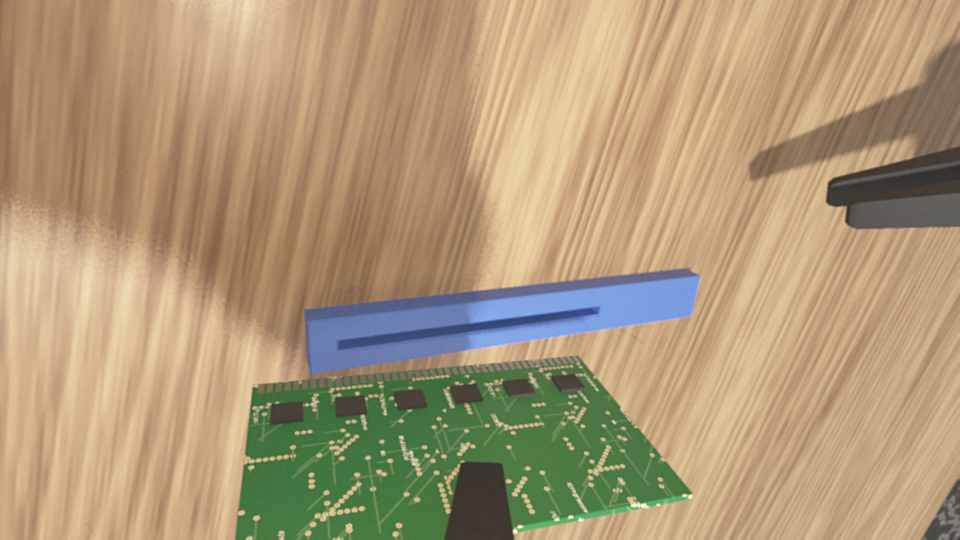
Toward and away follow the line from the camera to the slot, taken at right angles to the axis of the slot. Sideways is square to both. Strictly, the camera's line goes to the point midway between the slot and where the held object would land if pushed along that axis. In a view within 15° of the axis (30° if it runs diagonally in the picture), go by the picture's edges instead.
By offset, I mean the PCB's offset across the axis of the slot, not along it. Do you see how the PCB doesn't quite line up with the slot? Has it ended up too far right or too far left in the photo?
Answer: It's ended up too far left.
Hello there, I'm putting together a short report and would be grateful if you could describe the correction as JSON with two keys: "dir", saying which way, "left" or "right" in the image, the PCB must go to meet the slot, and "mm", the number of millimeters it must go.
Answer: {"dir": "right", "mm": 19.6}
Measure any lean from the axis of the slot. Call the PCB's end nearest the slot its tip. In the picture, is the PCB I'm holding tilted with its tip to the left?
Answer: No
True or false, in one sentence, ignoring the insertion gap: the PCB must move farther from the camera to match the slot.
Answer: True, it must move farther from the camera.
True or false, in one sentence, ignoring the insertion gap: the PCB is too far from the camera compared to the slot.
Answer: False, it is not too far from the camera.
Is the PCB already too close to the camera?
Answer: Yes
